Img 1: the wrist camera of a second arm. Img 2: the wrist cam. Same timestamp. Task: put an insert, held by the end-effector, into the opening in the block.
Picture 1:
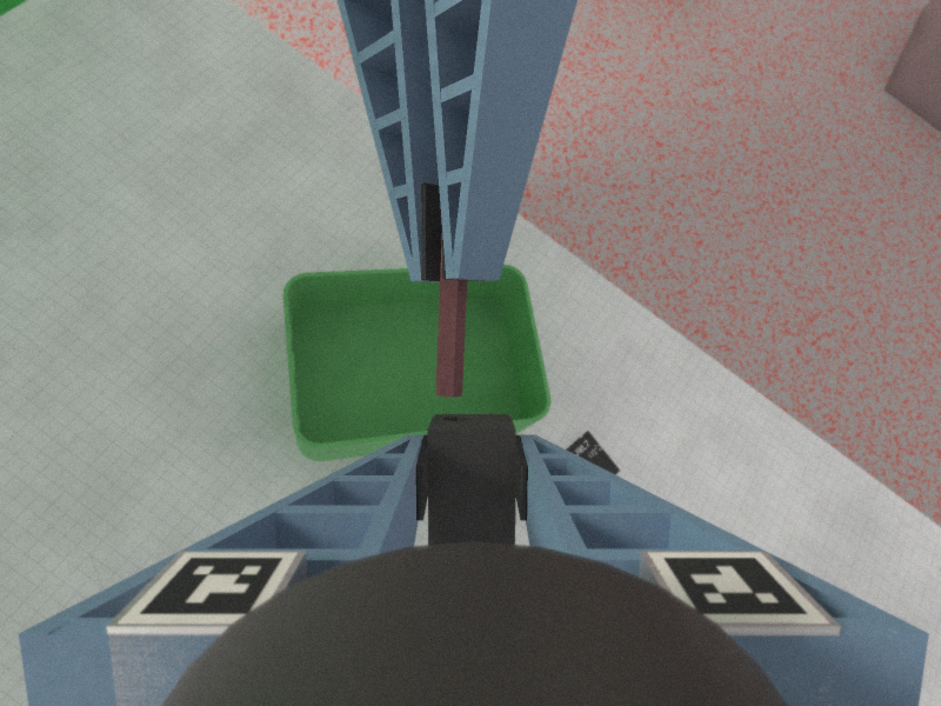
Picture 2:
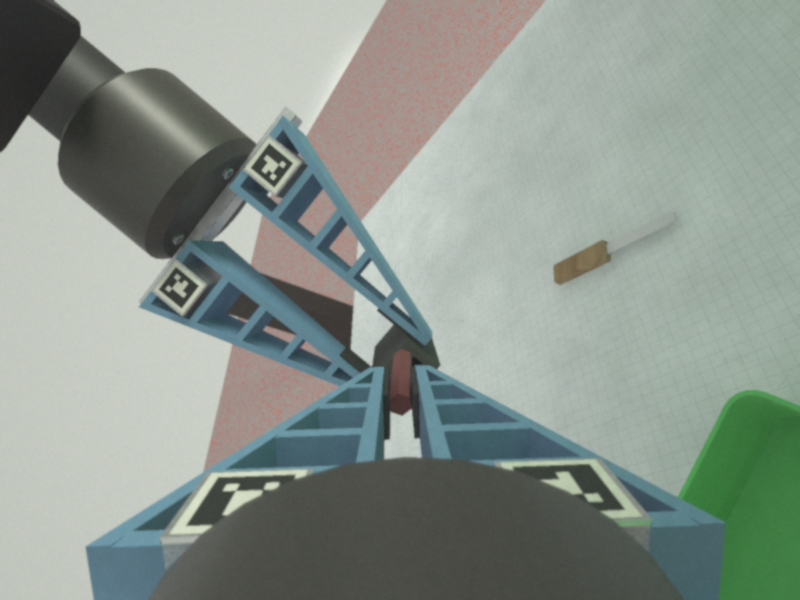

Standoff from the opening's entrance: 7.6 mm
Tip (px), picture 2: (402, 357)
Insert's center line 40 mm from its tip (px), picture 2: (400, 397)
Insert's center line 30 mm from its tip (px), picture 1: (453, 282)
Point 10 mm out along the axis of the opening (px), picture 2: (413, 374)
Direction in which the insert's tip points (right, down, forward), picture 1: [-0.04, 1.00, 0.08]
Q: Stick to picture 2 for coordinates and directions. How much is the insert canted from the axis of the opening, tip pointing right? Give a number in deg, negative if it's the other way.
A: 2
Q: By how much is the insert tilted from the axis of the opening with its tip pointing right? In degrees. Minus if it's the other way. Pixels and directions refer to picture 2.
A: 2
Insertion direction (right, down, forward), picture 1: [0.00, 1.00, 0.07]
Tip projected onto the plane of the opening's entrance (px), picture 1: (448, 423)
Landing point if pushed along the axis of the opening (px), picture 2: (402, 352)
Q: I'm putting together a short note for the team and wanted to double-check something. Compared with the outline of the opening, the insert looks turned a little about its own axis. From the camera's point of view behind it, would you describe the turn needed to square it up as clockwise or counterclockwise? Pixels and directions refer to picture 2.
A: Clockwise
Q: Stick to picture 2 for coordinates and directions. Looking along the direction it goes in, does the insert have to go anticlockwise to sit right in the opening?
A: No
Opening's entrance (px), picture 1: (457, 418)
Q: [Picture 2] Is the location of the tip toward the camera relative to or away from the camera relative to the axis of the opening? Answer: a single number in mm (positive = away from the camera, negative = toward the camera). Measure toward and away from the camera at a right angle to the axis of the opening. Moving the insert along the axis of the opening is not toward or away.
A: -6.7
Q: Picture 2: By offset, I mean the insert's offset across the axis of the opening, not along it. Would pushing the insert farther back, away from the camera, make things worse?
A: No
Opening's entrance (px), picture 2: (412, 367)
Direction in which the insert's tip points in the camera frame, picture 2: [0.02, -0.20, 0.98]
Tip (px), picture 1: (448, 395)
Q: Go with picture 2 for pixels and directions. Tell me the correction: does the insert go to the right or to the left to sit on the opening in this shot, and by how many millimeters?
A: To the right, 3.7 millimeters
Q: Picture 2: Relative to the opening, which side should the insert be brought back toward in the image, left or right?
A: Right
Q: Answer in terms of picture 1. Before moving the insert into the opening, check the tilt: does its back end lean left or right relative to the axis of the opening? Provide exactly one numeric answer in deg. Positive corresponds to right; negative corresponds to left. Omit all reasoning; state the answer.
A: 3
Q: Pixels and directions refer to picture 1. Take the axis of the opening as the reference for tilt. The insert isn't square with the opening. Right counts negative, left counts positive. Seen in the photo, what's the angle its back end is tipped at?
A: -3°
